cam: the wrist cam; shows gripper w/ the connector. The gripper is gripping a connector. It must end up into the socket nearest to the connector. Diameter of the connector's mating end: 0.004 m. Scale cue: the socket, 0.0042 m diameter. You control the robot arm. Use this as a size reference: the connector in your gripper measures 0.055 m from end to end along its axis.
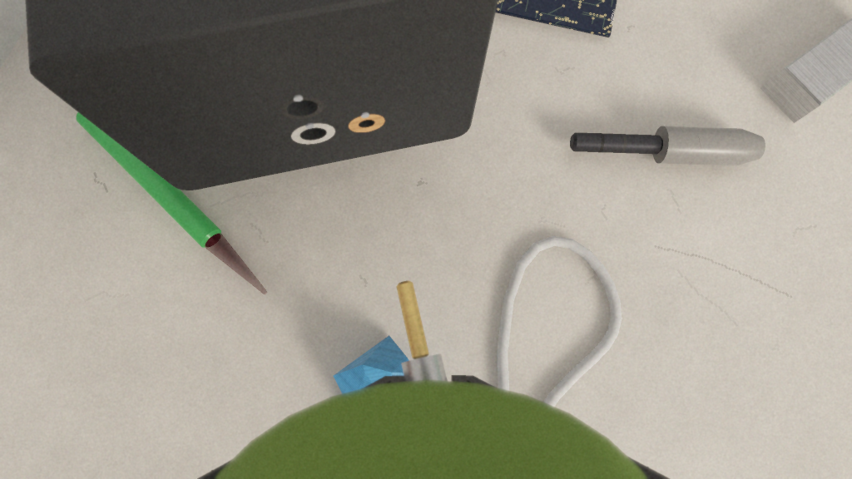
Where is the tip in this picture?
[404, 282]
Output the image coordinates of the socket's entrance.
[366, 123]
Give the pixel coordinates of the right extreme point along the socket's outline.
[374, 121]
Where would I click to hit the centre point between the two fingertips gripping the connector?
[428, 386]
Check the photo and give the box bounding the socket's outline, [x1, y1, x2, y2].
[358, 119, 374, 127]
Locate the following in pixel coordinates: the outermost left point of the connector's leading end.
[398, 283]
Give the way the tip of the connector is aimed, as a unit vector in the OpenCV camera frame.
[-0.23, -0.95, 0.23]
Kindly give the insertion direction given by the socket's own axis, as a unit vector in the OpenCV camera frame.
[-0.22, -0.95, 0.23]
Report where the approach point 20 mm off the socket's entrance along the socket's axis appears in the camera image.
[382, 197]
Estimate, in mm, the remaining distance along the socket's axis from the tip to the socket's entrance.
41.3 mm
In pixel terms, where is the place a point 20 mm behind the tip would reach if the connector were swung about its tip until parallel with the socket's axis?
[422, 367]
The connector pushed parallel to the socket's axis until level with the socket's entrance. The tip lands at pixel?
[370, 124]
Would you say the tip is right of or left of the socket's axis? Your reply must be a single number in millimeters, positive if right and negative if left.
0.8
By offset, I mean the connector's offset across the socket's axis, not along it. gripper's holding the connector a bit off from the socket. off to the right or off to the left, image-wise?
to the right
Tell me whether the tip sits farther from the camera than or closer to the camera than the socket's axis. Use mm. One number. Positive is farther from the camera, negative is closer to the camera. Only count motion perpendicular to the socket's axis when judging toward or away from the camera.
1.0
